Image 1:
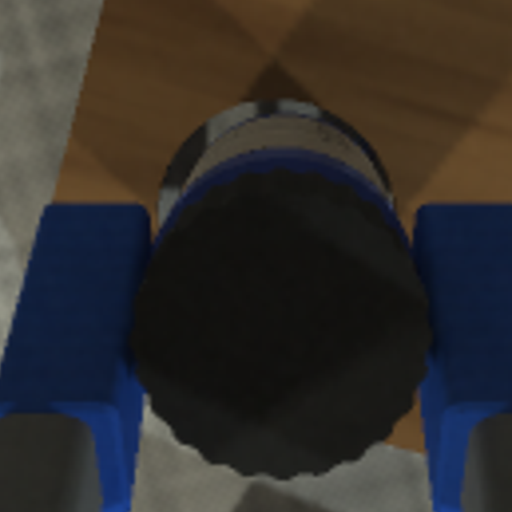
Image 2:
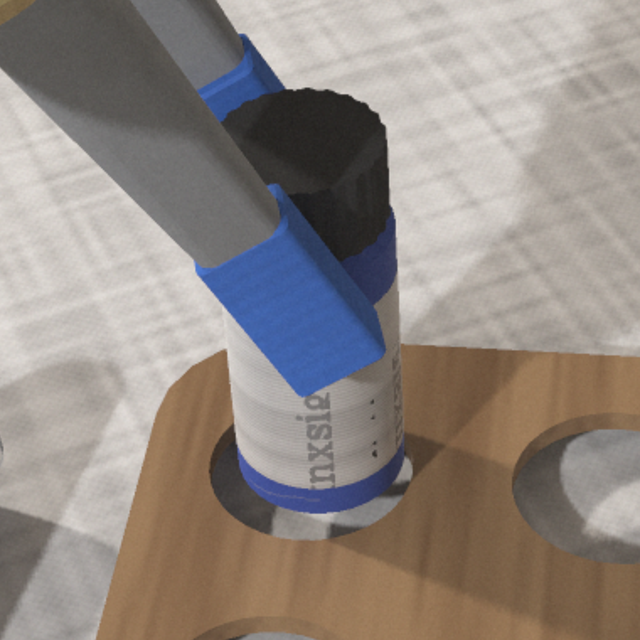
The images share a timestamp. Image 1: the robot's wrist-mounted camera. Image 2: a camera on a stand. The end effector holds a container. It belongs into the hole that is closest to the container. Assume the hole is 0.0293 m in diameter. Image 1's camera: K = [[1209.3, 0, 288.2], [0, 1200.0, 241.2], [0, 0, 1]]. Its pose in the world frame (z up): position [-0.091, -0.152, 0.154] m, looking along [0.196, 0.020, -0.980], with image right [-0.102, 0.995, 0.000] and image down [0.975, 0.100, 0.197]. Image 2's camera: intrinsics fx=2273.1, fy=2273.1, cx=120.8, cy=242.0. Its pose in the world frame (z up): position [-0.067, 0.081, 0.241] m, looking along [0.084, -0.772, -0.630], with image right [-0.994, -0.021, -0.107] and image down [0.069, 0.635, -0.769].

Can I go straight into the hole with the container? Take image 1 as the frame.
Yes. It's lined up and straight, so slide it straight in.
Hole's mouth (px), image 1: (276, 218)
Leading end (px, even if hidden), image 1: (284, 207)
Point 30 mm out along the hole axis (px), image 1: (272, 272)
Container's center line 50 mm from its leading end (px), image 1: (281, 312)
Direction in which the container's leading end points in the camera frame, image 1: [0.00, -0.20, 0.98]
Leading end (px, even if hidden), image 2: (321, 463)
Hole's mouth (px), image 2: (310, 465)
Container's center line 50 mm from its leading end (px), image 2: (302, 188)
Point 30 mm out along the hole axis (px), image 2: (298, 308)
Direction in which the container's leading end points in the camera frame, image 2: [0.11, 0.77, 0.63]
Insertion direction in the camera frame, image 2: [0.11, 0.77, 0.63]
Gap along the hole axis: 1.2 mm
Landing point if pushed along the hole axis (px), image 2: (322, 468)
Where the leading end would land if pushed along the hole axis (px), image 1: (284, 206)

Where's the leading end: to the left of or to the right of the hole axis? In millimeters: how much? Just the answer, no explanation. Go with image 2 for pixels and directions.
Right, 1.6 mm

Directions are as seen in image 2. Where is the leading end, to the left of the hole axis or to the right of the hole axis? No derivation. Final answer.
Right
